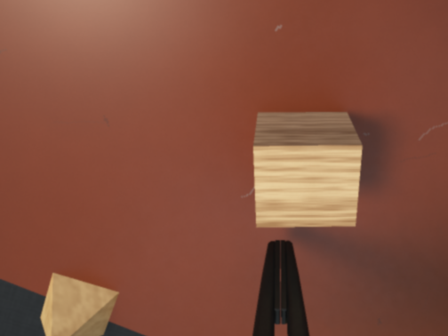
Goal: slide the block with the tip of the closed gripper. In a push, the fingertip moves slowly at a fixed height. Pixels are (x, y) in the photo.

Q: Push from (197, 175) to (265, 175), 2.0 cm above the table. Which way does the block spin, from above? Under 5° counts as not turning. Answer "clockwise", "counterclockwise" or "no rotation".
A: no rotation
